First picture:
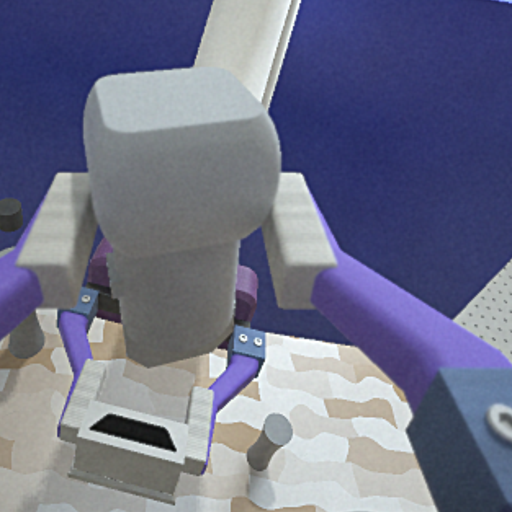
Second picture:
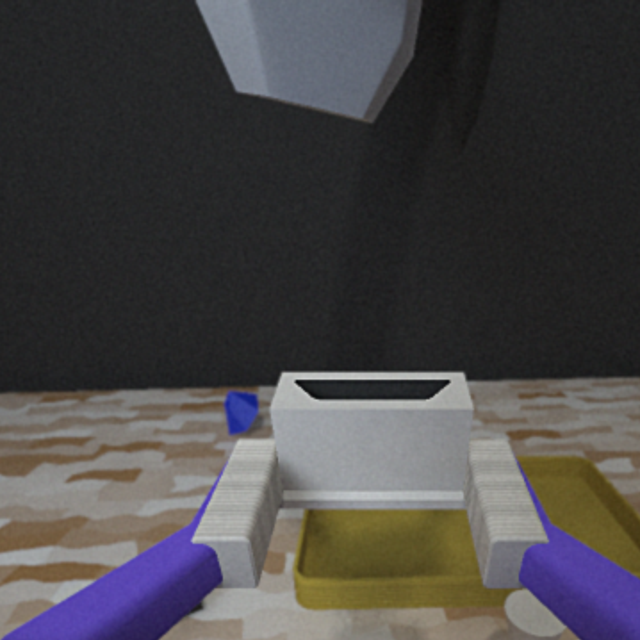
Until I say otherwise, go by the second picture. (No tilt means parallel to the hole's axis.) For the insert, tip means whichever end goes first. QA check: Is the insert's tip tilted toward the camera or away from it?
The tip is tilted 5° toward the camera.
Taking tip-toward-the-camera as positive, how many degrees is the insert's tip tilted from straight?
5 degrees
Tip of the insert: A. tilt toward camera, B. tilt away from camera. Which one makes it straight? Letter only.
B
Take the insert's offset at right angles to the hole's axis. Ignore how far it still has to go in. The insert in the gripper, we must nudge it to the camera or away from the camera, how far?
To the camera, 1.7 mm.
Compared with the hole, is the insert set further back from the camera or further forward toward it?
Further back
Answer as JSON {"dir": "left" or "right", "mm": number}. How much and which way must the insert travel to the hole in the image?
{"dir": "right", "mm": 8.6}
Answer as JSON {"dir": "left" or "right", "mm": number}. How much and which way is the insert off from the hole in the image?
{"dir": "left", "mm": 8.6}
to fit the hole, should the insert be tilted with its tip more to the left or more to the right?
right
